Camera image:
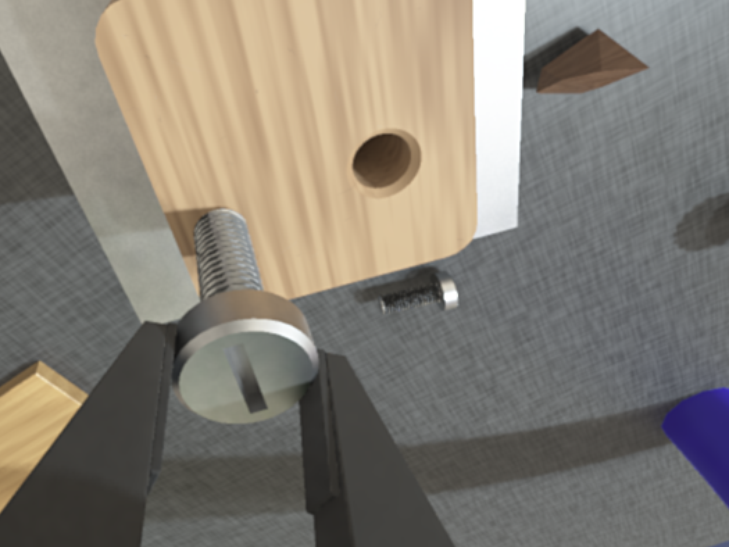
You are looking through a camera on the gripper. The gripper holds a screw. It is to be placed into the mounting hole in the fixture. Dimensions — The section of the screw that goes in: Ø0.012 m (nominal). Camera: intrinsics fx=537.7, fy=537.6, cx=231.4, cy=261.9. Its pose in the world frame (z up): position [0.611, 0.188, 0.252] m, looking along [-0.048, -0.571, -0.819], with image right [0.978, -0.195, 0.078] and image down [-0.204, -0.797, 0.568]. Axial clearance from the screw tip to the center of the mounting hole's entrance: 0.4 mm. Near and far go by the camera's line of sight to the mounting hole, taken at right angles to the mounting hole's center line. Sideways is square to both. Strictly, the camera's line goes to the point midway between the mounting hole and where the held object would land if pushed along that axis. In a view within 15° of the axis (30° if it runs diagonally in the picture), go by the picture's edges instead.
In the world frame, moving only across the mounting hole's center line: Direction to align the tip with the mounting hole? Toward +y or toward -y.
+y
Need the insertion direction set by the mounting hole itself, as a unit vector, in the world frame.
[0.00, 0.00, -1.00]
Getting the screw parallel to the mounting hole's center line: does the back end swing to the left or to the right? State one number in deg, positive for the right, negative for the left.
-1
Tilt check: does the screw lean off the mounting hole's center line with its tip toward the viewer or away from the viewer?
toward
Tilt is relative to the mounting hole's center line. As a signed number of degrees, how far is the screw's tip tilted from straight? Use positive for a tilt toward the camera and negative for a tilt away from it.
+2°
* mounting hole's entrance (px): (383, 164)
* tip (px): (220, 231)
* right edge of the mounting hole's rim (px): (413, 153)
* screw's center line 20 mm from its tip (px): (230, 289)
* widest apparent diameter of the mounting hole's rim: 64 px
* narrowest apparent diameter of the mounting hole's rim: 51 px
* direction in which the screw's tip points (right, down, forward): [-0.11, -0.58, 0.80]
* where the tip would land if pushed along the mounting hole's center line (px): (220, 230)
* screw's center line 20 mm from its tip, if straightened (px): (227, 287)
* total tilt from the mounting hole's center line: 2°
